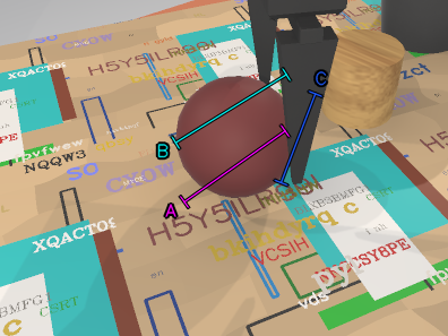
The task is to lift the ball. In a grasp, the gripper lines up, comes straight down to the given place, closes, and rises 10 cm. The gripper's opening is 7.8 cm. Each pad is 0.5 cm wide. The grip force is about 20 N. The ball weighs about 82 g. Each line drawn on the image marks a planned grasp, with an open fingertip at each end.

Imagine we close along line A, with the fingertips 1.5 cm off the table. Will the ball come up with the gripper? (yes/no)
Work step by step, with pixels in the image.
Open fingertips: [184, 201] and [285, 131]
Way in: clear.
The fingers overlap it by 4.9 cm from their tips.
Width at the pads: 6.4 cm
Once gripped, the pads press on it head-on.
Weight: about 82 g
Center of mass: [236, 137], 0.2 cm horizontally from the middle of where it's gripped
The pads can hold that.
Answer: yes
